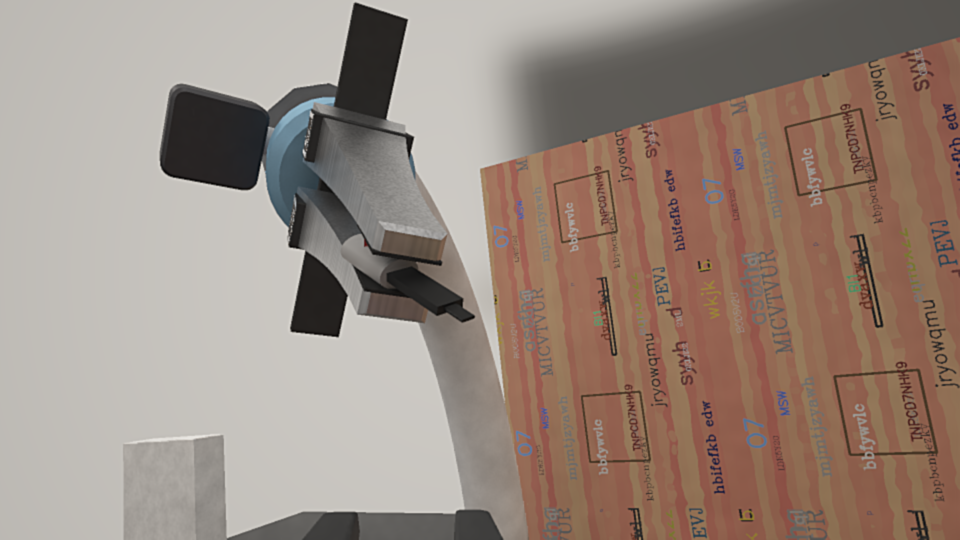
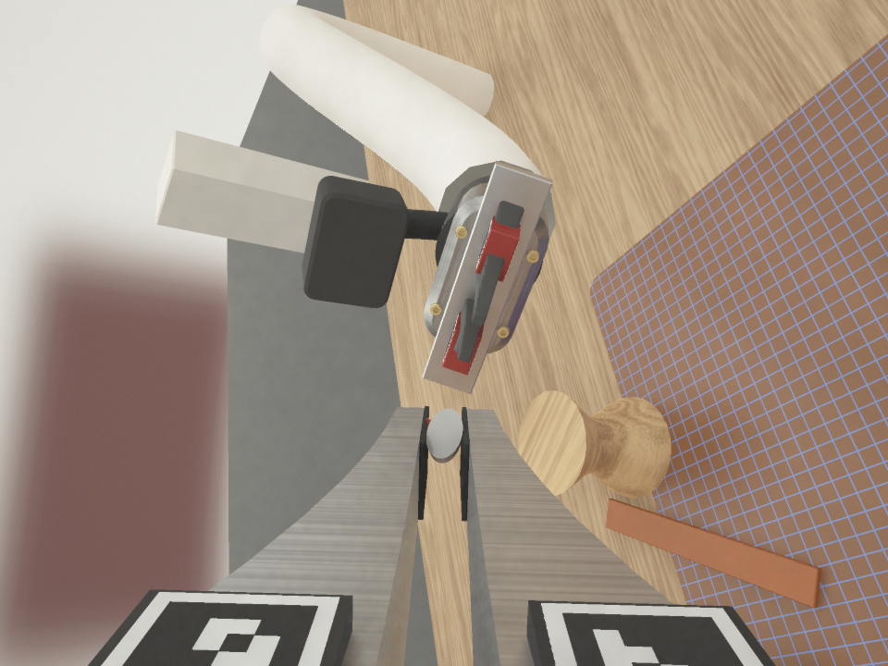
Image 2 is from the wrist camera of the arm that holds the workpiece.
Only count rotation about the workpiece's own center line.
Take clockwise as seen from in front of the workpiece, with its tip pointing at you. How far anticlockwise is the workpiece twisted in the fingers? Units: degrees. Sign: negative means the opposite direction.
15
